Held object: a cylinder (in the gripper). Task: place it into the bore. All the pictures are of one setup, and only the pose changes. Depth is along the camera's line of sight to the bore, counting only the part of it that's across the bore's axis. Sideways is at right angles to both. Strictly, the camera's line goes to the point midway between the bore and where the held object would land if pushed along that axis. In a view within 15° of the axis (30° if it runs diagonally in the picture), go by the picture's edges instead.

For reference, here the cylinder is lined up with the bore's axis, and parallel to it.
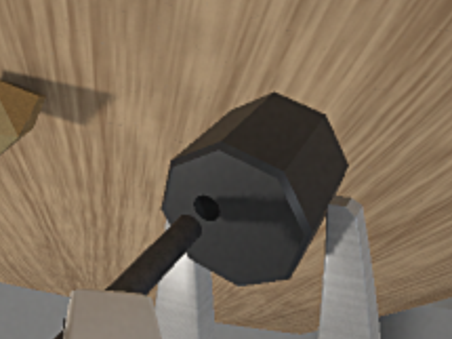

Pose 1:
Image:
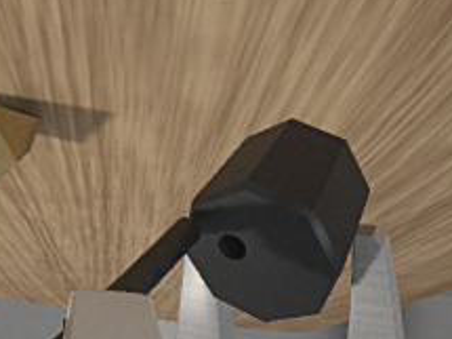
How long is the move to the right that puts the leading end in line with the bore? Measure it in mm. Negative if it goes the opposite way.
+9.9

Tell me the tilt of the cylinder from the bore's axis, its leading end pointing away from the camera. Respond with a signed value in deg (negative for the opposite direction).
+1.1
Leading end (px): [188, 229]
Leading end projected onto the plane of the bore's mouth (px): [194, 222]
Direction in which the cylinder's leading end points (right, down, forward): [0.60, -0.45, 0.67]
